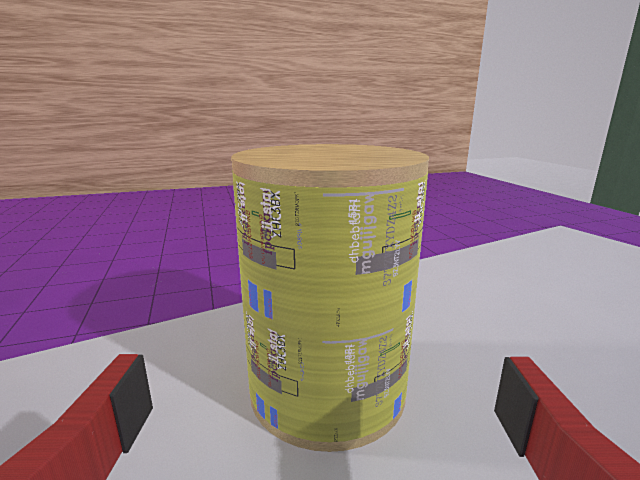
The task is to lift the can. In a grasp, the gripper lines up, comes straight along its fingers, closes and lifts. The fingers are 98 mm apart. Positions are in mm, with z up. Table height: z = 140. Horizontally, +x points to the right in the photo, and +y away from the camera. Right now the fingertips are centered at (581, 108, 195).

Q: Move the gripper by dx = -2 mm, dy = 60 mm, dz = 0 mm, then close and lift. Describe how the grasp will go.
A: It's held firmly, and lifts cleanly.
